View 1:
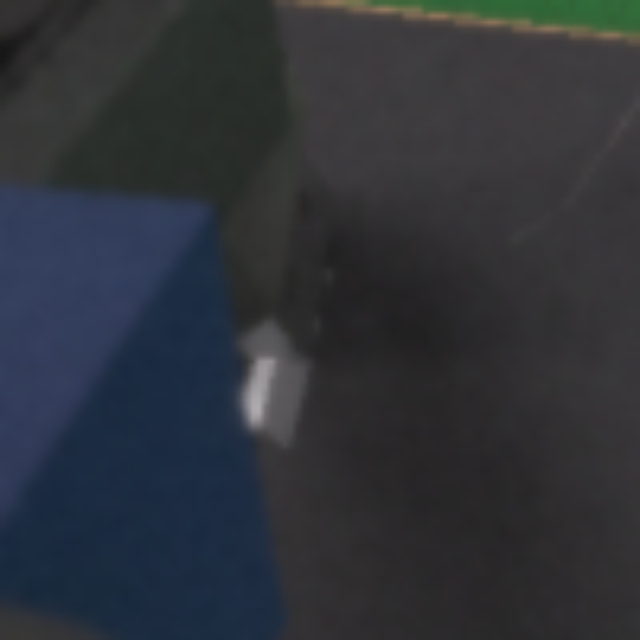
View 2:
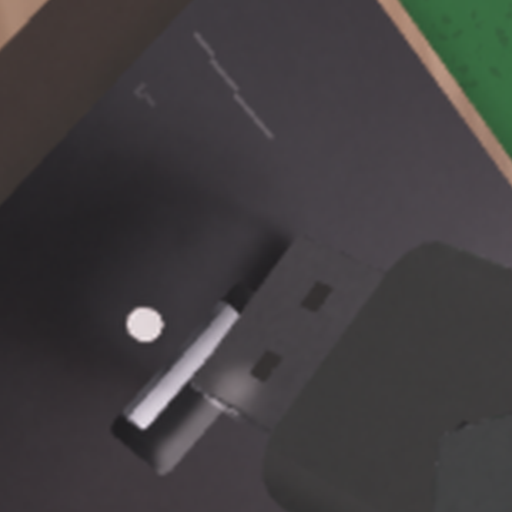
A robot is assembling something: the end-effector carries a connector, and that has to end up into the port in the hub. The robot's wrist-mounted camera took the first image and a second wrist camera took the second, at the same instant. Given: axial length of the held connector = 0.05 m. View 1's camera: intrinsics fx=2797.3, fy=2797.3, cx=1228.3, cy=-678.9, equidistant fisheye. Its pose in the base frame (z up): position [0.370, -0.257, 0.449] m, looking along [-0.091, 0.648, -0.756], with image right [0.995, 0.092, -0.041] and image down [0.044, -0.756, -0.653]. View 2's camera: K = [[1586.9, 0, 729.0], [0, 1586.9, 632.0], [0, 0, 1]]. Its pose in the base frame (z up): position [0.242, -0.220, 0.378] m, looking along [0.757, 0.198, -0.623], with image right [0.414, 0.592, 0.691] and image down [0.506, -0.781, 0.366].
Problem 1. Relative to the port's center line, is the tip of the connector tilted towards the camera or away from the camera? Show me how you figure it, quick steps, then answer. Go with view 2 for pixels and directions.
If it were straight, the connector would be seen about 32° from end-on
It's seen about 35° from end-on
Its rear end leans 35 - 32 = 3° away from the camera, so its tip points towards the camera
=> towards
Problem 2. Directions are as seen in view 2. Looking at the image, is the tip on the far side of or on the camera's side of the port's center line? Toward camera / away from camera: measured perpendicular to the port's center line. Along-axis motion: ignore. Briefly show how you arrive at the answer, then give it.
View 2: tip at (266, 327), port at (201, 379)
View 1: tip at (290, 274), port at (274, 352)
Let g be the gap along the axis, d the offset away from view 2's camera, and s the offset downward in view 2
s ≈ -4.9 mm
In view 2 it looks 1.9 mm out along the axis: 0.52 g + 0.85 d + 0.04 s = 1.9
In view 1 it looks 3.0 mm out along the axis: 0.47 g - 0.56 d - 0.68 s = 3.0
Solving: g = 1.3 mm, d = 1.7 mm
=> far side
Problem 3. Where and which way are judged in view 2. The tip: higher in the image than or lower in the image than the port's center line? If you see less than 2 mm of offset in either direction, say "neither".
higher
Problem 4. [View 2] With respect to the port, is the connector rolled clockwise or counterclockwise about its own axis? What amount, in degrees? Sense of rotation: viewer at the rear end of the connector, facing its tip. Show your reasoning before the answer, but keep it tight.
Across its tip, its midline runs from (210, 402) to (320, 253)
Matched to the port, that would run from (205, 397) to (325, 258)
So it's rolled about 5° counterclockwise
=> 5° counterclockwise
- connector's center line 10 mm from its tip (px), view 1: (244, 214)
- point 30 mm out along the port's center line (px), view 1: (98, 161)
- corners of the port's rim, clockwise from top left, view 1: (261, 257), (334, 269), (289, 450), (215, 437)
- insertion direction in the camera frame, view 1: [0.04, 0.65, 0.76]
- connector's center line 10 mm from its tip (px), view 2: (354, 371)
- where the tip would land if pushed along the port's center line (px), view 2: (256, 322)
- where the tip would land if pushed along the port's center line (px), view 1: (296, 281)
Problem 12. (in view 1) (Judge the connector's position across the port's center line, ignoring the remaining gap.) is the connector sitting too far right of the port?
yes
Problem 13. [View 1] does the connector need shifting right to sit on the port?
no
